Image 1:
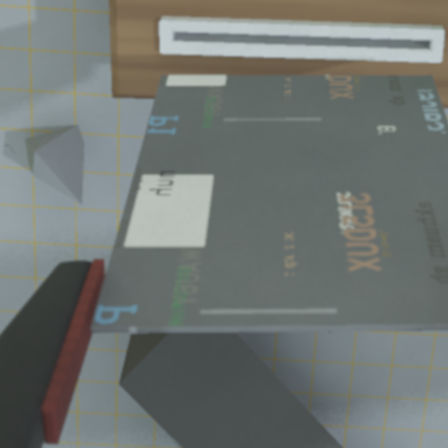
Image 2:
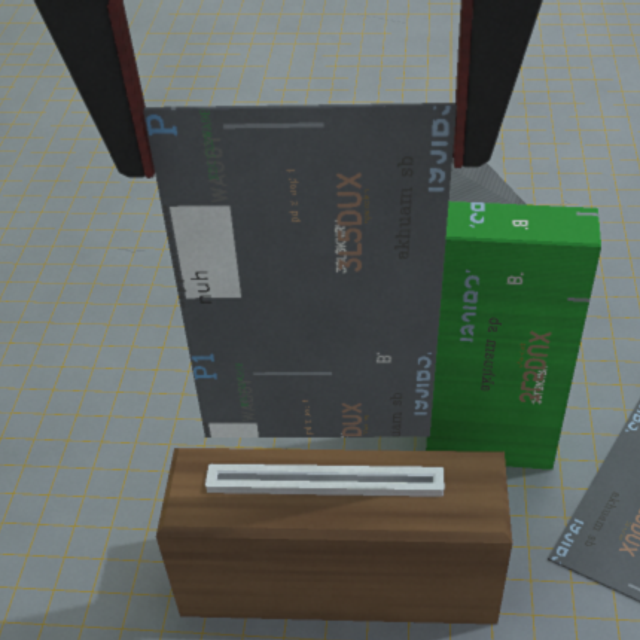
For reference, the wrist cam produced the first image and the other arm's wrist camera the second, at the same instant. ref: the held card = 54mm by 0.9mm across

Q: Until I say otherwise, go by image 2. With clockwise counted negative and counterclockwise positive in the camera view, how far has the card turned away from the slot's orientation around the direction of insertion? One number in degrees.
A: +2°
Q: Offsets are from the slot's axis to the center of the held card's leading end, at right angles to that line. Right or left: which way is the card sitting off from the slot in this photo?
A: left
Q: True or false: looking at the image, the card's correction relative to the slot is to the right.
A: True
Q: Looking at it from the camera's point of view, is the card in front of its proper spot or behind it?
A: front
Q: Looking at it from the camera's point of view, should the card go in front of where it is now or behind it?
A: behind
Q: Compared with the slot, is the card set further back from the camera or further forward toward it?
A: Further forward
